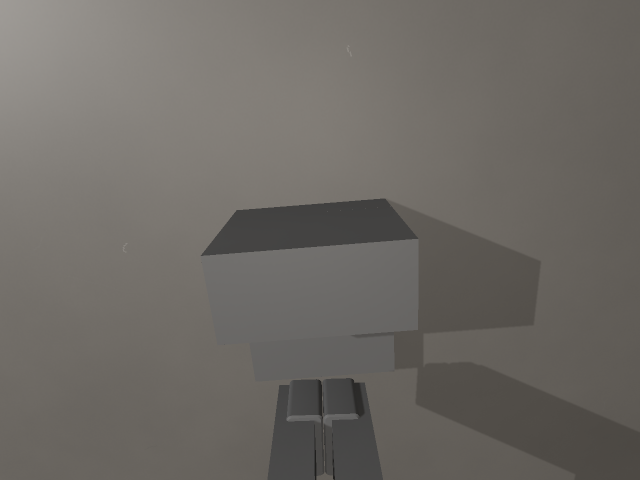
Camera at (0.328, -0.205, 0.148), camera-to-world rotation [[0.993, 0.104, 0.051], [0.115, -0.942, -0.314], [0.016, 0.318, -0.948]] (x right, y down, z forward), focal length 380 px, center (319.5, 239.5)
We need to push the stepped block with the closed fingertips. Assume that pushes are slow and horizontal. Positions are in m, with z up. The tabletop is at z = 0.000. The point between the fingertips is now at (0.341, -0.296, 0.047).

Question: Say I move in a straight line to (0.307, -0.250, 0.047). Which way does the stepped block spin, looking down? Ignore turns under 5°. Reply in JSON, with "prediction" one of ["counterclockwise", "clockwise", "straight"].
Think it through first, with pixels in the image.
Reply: The push goes from (322, 406) to (221, 267).
In the image, it goes mostly up.
The center of mass is at (315, 281). Projected to the push's height, it's at (316, 318).
The push's line passes left of the center of mass.
Pushing up, left of the center of mass, turns it clockwise.
Answer: {"prediction": "clockwise"}
